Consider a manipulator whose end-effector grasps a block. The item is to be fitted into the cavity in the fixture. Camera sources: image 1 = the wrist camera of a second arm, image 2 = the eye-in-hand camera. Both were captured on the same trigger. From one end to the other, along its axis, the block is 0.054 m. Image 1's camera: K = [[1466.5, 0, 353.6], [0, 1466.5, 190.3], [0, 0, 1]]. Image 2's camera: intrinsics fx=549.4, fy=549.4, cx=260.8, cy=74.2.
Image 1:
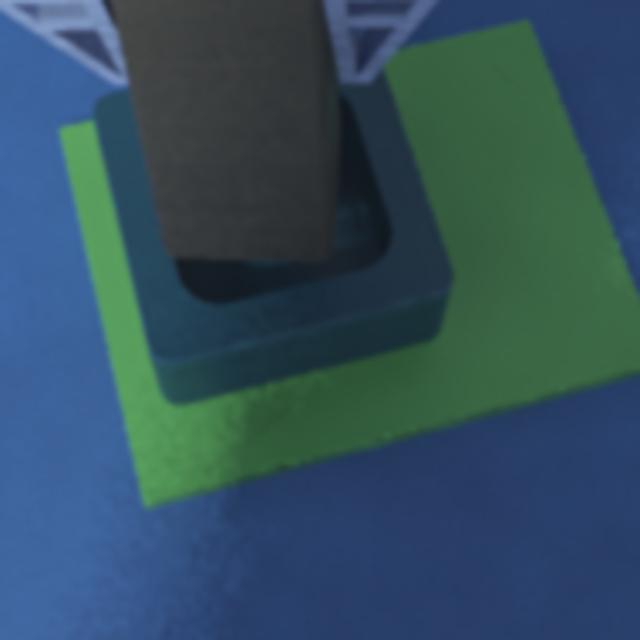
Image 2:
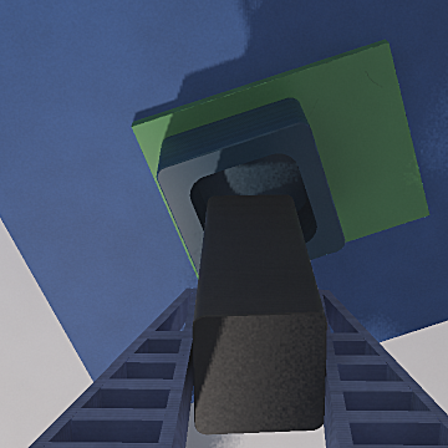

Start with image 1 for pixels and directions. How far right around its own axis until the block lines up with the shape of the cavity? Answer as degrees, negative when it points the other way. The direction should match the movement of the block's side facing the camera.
18

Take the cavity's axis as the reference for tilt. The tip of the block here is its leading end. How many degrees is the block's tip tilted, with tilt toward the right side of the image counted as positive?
2°

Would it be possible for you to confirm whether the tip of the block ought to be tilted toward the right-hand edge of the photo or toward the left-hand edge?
It ought to be tilted toward the left-hand edge.

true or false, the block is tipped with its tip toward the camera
true

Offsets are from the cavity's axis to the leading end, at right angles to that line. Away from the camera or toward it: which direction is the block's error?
Toward the camera.

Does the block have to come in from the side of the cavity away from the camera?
No
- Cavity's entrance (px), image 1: [268, 190]
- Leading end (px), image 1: [254, 190]
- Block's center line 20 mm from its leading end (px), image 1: [243, 97]
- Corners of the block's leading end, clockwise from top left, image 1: [179, 123], [340, 125], [334, 261], [161, 258]
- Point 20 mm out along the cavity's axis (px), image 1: [265, 122]
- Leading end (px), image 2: [250, 235]
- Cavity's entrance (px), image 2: [255, 211]
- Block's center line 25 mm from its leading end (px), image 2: [254, 285]
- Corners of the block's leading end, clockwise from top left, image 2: [207, 195], [293, 194], [293, 274], [208, 276]
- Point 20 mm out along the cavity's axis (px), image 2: [262, 257]
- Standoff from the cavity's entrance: 6.4 mm
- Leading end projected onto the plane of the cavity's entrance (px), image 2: [248, 221]
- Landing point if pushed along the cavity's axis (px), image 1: [255, 210]
